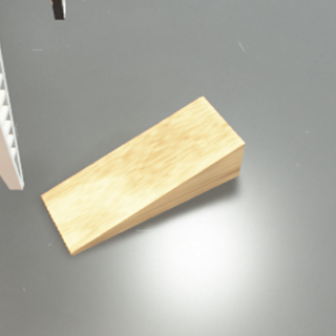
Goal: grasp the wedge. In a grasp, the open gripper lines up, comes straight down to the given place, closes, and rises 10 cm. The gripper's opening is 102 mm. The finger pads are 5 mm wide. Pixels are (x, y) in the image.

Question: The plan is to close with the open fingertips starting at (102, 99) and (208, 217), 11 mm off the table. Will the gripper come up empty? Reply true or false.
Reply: false
